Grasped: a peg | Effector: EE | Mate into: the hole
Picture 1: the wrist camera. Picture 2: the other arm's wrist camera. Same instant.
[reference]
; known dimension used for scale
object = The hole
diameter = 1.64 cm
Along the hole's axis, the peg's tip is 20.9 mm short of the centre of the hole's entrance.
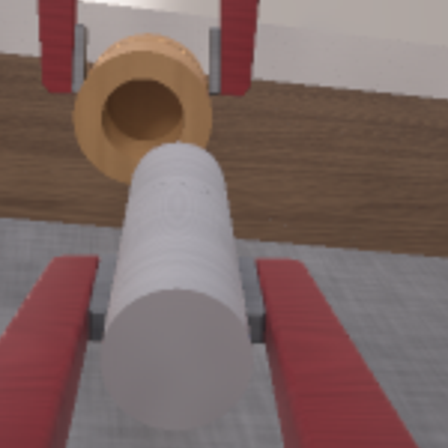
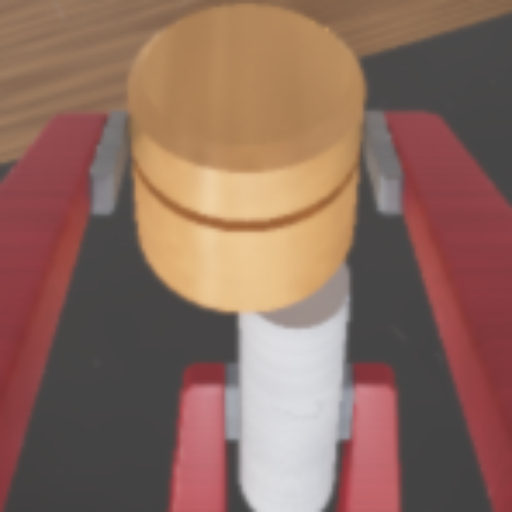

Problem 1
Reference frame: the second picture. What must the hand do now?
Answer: Shift the peg 6.8 mm left and 6.6 mm to the near side. Then guide it straight in.
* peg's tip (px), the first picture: [178, 187]
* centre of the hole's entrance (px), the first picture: [142, 119]
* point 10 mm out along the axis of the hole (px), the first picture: [140, 133]
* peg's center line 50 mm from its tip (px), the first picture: [176, 356]
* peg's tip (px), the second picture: [294, 277]
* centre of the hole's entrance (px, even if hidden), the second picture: [245, 212]
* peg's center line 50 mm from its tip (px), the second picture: [286, 470]
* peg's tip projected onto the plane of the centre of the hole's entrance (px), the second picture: [298, 173]
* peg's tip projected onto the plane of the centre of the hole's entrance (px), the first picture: [178, 150]
